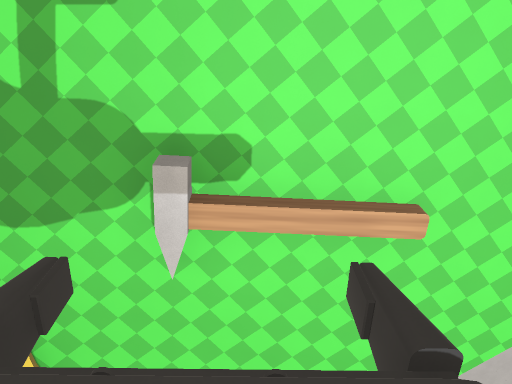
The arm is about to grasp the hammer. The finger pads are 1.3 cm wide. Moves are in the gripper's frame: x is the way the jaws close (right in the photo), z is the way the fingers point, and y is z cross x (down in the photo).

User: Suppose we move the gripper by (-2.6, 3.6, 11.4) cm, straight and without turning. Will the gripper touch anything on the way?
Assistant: No

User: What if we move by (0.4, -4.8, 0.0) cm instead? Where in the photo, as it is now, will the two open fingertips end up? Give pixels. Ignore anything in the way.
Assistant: (62, 124) and (383, 132)
